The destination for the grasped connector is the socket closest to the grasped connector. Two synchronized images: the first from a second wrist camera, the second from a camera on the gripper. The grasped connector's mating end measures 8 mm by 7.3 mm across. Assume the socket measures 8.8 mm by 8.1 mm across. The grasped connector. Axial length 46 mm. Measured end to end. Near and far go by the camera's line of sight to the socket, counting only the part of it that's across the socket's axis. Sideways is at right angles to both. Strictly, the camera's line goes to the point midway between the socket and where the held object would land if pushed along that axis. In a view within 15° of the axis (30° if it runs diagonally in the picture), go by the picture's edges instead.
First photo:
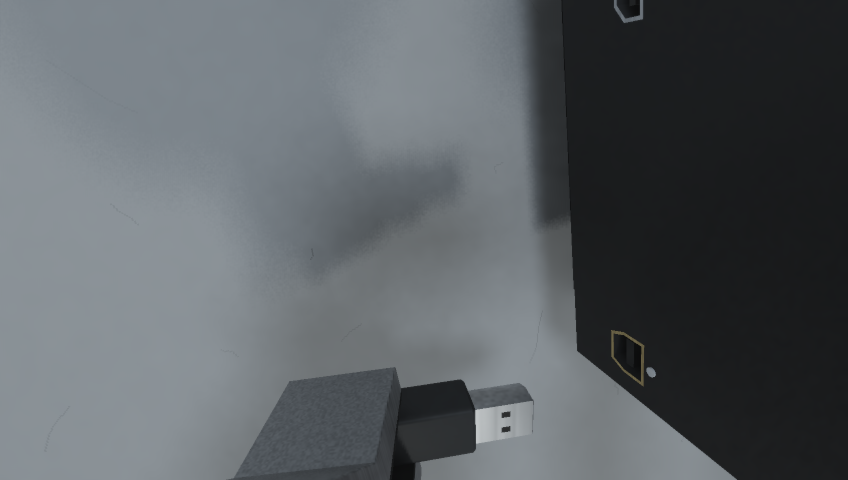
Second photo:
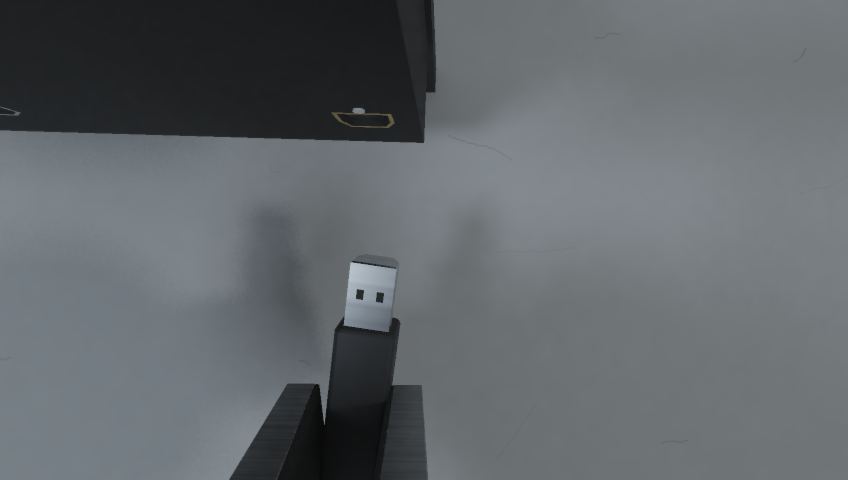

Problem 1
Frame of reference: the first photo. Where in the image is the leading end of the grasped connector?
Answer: (526, 405)
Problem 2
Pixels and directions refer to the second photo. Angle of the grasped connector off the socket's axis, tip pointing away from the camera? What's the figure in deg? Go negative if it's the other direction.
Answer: -10
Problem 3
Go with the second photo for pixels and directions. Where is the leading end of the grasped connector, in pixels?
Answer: (377, 259)
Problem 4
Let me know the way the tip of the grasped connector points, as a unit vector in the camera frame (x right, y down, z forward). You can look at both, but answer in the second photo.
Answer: [0.14, -0.98, -0.17]
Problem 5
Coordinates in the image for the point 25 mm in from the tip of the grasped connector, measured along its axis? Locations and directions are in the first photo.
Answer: (404, 424)
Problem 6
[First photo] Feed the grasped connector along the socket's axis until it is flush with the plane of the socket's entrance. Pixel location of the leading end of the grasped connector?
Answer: (626, 365)
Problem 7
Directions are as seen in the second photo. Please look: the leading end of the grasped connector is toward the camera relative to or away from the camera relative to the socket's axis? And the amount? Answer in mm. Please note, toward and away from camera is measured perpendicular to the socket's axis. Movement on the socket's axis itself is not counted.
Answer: Toward, 0.5 mm
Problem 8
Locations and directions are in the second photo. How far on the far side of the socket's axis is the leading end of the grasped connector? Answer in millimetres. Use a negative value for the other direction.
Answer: -0.5
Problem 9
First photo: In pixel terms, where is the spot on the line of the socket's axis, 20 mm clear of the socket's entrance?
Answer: (546, 385)
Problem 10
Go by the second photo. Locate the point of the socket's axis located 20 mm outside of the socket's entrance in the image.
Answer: (361, 232)
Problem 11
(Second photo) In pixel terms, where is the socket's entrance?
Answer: (365, 120)
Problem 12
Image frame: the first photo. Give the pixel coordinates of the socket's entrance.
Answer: (627, 354)
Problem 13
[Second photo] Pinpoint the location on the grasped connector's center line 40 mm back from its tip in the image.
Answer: (353, 458)
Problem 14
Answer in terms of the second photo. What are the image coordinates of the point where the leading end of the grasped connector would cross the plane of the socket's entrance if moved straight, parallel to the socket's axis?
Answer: (382, 121)
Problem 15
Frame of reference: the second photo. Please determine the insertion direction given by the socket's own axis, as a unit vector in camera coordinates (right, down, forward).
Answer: [0.04, -1.00, -0.01]
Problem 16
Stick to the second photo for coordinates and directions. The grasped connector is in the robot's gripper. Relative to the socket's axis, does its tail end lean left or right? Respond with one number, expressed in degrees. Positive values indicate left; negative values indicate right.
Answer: 4
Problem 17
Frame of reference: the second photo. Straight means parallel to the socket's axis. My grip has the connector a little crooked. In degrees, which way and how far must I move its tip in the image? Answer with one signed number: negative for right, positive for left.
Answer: 4°
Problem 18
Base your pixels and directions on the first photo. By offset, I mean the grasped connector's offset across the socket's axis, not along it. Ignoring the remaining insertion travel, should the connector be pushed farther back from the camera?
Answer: No.
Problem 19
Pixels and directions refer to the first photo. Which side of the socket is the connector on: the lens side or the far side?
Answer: the far side
